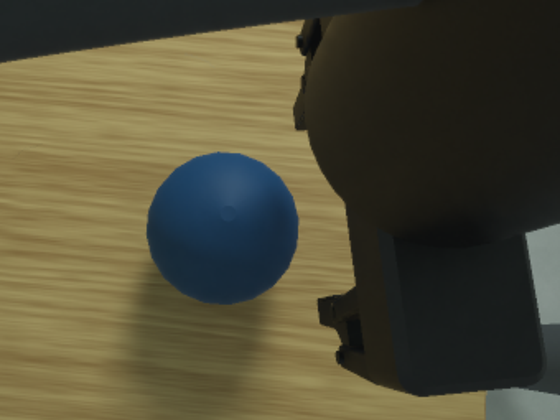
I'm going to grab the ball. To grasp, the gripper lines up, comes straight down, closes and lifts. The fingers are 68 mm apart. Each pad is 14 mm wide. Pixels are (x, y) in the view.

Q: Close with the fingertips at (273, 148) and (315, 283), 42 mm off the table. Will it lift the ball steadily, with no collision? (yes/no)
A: no
